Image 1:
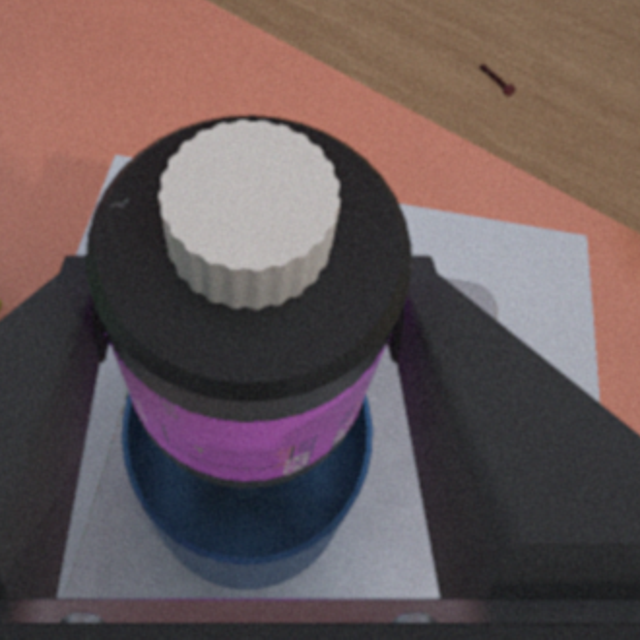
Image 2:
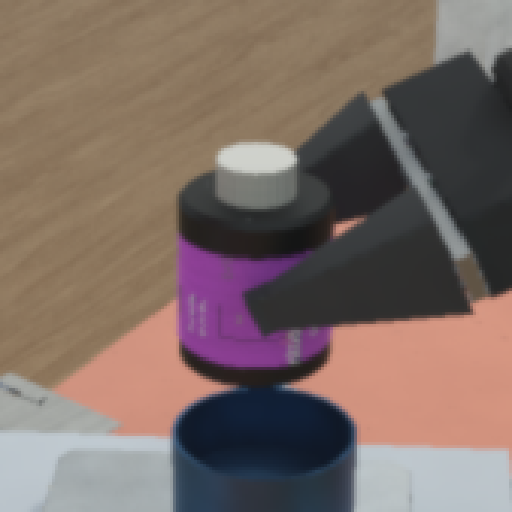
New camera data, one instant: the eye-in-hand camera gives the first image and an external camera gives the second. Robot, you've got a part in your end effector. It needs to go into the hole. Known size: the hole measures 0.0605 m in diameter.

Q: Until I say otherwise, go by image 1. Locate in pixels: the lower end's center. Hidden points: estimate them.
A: (247, 366)

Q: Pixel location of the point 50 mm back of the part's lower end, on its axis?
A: (248, 258)

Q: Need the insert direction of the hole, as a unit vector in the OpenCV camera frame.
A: [0.00, 0.58, 0.81]

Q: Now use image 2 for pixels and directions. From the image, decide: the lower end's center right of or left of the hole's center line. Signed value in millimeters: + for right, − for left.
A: -3.6

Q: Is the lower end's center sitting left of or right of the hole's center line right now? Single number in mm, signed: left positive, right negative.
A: 3.6

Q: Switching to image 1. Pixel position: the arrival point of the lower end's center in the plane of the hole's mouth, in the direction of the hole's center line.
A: (247, 407)

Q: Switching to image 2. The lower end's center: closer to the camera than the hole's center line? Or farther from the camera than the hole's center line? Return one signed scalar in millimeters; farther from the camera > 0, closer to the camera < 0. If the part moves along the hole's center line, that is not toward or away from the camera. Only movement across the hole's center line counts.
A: -0.5

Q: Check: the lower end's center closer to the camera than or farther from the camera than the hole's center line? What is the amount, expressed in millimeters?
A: closer, 0.5 mm

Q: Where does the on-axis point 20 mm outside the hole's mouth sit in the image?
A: (265, 379)

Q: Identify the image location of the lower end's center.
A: (254, 354)

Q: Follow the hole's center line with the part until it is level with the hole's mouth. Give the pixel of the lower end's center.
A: (253, 431)

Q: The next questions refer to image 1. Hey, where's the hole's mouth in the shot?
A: (247, 422)

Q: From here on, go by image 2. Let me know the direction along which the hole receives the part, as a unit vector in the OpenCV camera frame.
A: [-0.01, 0.89, 0.45]

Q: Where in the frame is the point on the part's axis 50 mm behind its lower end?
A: (256, 216)

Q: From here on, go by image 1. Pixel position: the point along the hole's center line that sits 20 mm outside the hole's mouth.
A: (247, 397)

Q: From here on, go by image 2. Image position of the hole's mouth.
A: (264, 431)

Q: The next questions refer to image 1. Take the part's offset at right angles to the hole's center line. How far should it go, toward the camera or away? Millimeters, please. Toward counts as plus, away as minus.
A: +3.7 mm
